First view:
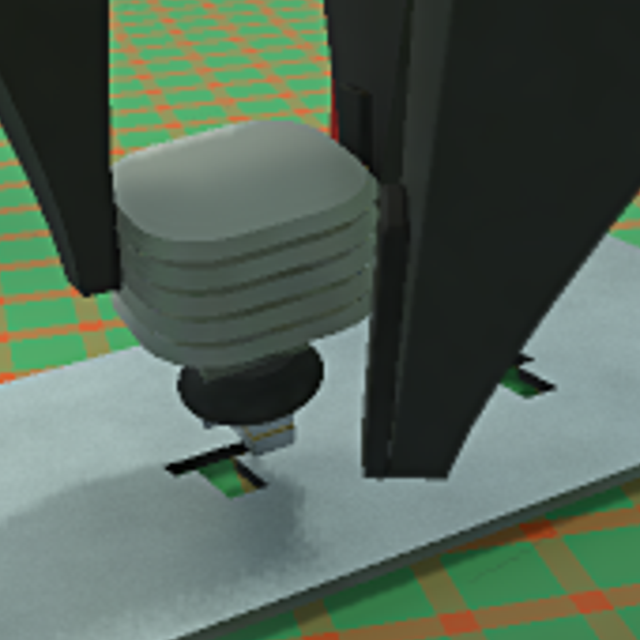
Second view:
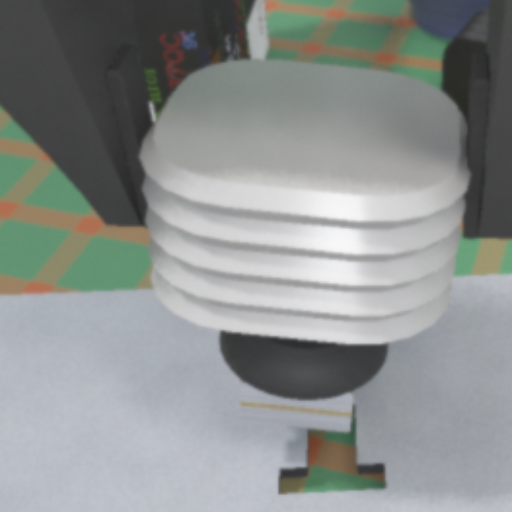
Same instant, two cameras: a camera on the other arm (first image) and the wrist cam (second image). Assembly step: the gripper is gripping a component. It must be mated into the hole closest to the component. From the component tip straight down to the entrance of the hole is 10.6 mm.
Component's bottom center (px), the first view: (255, 427)
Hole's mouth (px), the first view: (226, 472)
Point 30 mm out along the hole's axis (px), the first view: (217, 332)
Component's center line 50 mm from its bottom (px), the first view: (234, 189)
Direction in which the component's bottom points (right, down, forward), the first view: [0.08, 0.76, 0.65]
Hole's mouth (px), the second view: (331, 446)
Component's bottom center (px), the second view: (302, 390)
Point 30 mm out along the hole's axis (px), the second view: (322, 331)
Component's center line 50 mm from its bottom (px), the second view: (313, 134)
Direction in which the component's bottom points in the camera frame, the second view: [-0.09, 0.80, 0.59]
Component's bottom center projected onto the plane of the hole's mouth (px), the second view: (306, 427)
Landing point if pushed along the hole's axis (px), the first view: (257, 474)
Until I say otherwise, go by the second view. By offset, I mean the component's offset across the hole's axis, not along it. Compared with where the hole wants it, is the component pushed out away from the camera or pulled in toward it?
Pushed out
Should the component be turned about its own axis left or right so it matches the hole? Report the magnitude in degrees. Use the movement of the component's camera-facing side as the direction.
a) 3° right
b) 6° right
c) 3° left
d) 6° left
b
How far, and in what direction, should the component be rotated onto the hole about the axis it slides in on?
6 degrees counterclockwise
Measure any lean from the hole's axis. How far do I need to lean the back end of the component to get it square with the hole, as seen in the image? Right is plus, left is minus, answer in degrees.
-6°
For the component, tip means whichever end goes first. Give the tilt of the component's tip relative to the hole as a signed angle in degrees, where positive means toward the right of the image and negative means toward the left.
-6°
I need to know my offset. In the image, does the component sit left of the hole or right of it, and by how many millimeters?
Left of it, 4.2 mm
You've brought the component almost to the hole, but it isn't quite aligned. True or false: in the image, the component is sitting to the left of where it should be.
True
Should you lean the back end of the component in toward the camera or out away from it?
toward
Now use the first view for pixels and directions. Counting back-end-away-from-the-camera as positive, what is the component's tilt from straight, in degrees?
-8 degrees
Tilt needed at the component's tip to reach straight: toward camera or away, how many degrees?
Toward, 8°
